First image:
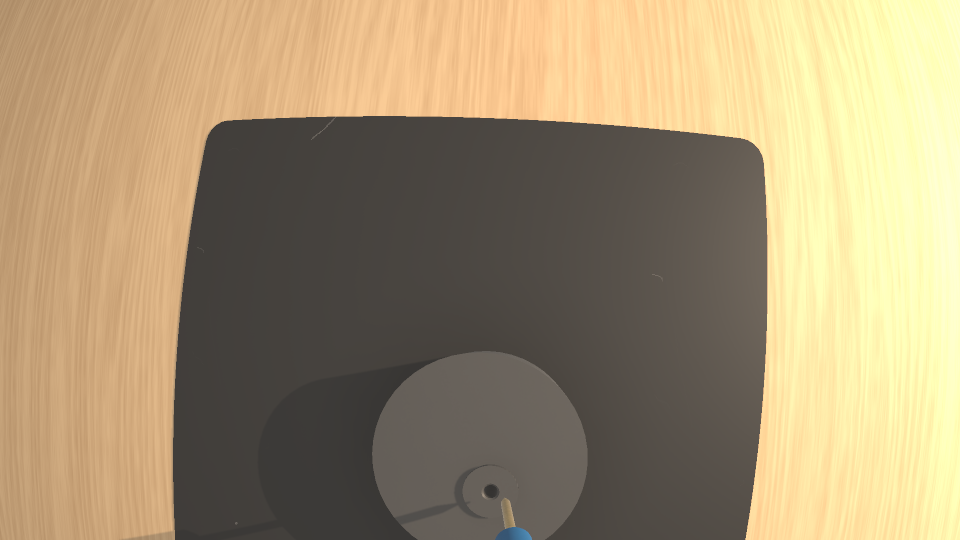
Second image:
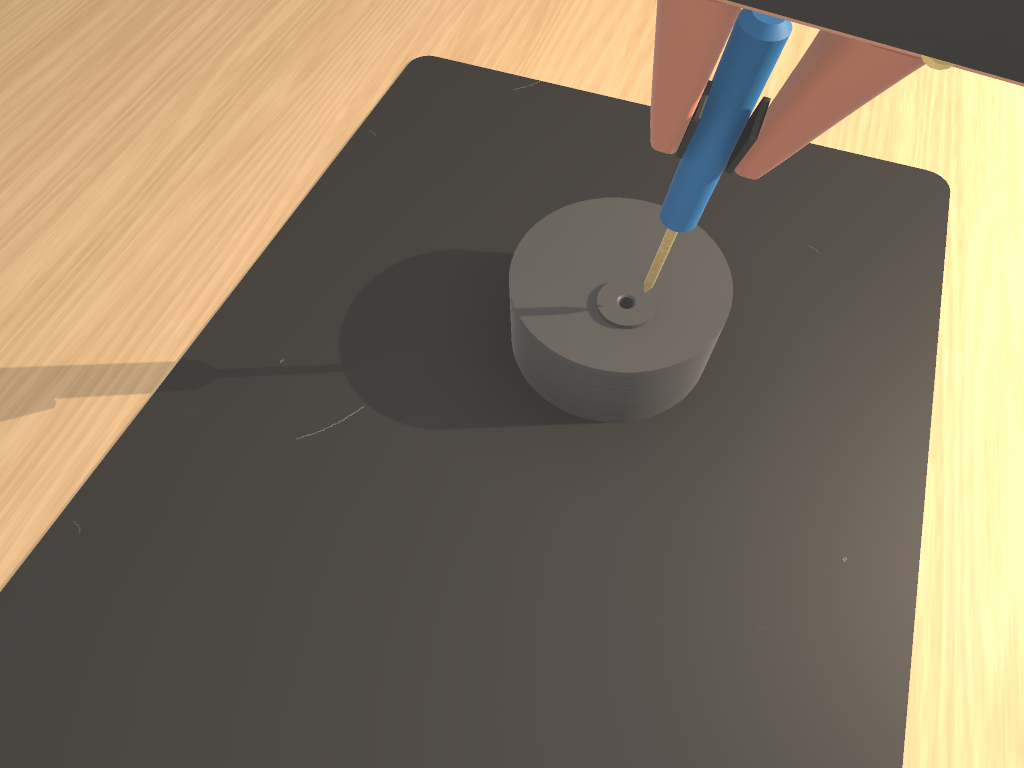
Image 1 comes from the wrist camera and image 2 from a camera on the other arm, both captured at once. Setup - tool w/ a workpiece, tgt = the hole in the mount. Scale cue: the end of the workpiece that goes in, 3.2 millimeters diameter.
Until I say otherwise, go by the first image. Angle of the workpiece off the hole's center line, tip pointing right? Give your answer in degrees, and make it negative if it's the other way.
-6
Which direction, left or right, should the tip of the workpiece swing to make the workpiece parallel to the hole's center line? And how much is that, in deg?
right, 6°
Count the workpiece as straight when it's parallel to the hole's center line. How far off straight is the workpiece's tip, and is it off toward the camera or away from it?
3°, toward the camera
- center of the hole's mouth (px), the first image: (490, 492)
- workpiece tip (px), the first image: (504, 498)
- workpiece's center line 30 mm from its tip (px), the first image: (511, 533)
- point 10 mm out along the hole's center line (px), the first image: (488, 499)
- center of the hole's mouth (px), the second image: (626, 301)
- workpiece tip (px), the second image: (645, 292)
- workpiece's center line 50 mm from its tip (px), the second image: (692, 185)
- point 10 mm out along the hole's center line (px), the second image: (630, 282)
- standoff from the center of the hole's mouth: 7 mm
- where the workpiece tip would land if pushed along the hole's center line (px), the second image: (641, 305)
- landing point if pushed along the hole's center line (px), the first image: (505, 492)
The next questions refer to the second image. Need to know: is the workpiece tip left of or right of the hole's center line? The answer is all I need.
right
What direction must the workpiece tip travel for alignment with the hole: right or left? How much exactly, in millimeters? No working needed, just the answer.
left, 5 mm
